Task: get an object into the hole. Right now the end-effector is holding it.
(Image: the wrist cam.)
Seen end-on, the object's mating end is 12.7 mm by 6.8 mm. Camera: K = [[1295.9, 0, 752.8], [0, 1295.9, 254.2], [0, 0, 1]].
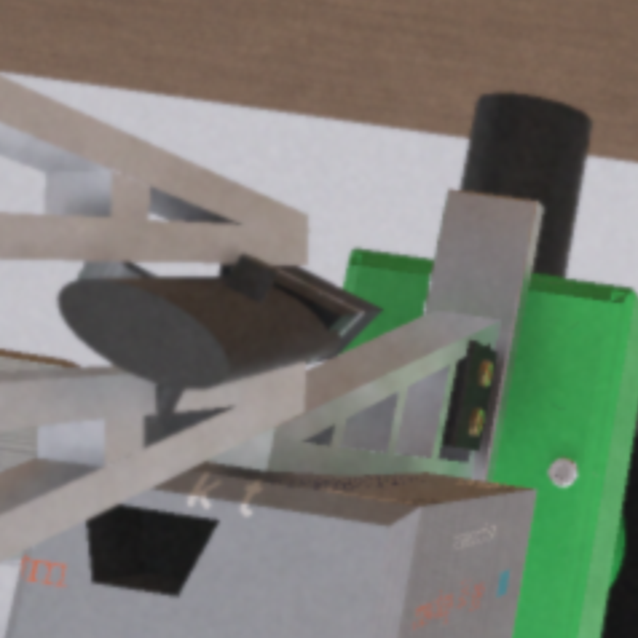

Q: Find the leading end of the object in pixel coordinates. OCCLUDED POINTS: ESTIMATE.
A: [316, 310]
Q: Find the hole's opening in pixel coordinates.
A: [143, 549]
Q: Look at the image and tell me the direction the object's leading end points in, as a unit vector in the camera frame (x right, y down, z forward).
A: [0.00, 0.00, 1.00]
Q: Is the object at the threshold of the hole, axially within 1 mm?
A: Yes
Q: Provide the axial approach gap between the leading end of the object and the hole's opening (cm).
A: 0.09
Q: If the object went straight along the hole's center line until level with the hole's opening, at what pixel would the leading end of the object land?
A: [320, 311]
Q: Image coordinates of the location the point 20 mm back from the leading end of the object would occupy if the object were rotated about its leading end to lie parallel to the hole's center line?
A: [232, 287]
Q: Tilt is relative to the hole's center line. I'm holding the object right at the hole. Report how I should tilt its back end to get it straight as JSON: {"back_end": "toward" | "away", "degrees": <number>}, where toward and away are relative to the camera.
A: {"back_end": "away", "degrees": 3}
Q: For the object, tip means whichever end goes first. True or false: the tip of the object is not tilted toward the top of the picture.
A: False
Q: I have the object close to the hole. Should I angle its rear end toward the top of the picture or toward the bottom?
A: Top
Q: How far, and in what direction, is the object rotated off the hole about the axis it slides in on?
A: 19 degrees clockwise
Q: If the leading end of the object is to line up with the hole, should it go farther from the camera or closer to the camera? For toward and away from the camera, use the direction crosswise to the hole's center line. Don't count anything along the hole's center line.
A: Farther
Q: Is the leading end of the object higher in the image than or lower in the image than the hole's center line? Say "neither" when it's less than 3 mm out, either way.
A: Higher
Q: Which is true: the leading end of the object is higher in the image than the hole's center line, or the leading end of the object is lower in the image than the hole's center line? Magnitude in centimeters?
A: 2.50 cm higher
